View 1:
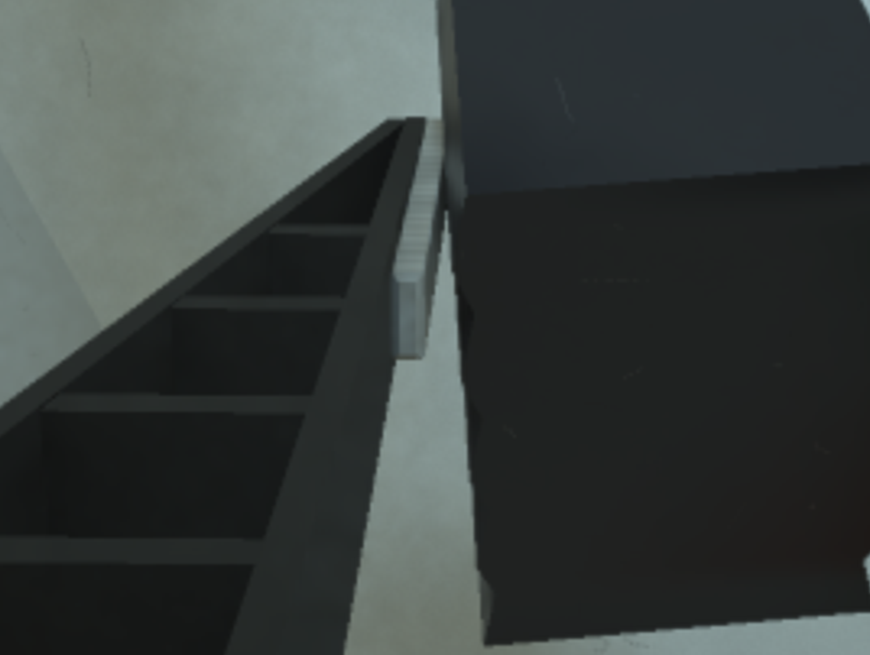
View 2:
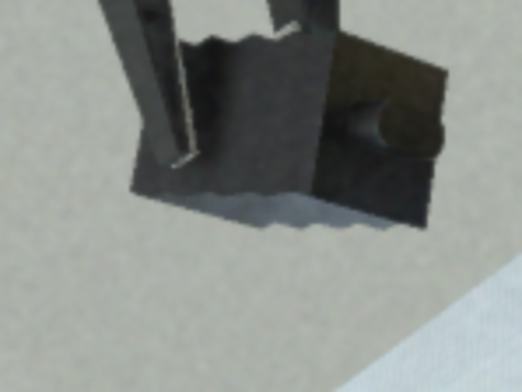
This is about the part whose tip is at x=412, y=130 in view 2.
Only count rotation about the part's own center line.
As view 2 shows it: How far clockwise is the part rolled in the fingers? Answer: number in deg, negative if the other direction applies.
5
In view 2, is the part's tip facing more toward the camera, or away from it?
toward
